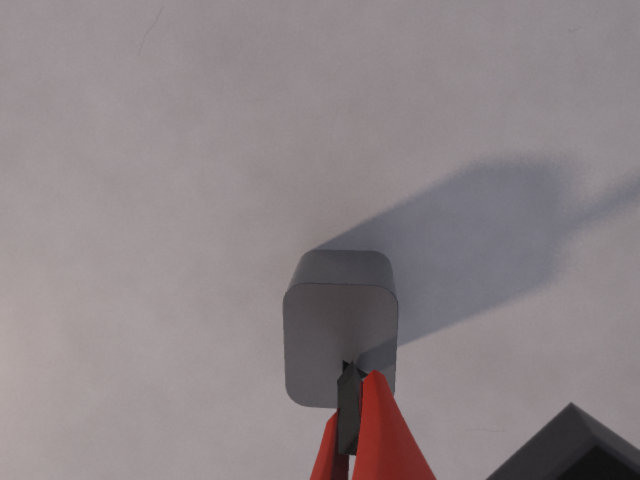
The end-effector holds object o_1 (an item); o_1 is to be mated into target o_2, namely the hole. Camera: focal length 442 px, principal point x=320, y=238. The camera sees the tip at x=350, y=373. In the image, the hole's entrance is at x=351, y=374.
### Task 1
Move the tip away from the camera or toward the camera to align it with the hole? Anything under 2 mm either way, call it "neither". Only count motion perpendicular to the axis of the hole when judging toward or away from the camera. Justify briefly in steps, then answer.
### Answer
Tip at x=350, y=373, hole at x=351, y=374
Gap along the axis ≈ 2.0 mm
Pushed straight in, it lands at x=351, y=370
Its miss has a component of 3.5 px toward the camera
Scale that way ≈ 2.43 px/mm
Offset = 3.5 / 2.43 = 1.4 mm
=> neither

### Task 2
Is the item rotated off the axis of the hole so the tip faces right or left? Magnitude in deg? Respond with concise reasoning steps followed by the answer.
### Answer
Tip at x=350, y=373
30 mm back along its center line: x=355, y=415
If it were straight, that would be at x=347, y=434
The difference has a component of 6.3 px right
At about 3.51 px/mm, that's 6.3 / 3.51 = 1.8 mm
Its rear end leans asin(1.8 / 30) = 3° that way, so its tip points left
=> Left, 3°

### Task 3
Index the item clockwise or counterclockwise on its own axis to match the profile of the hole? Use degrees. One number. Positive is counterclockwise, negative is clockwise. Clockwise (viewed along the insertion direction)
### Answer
35

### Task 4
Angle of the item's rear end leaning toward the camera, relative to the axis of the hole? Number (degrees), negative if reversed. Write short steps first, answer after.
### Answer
If it were straight, the item would be seen about 34° from end-on
It's seen about 23° from end-on
Its rear end leans 34 - 23 = 11° toward the camera, so its tip points away from the camera
=> 11
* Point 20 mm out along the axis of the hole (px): x=349, y=410
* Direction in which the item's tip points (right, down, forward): [0.03, -0.09, 1.00]
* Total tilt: 12°
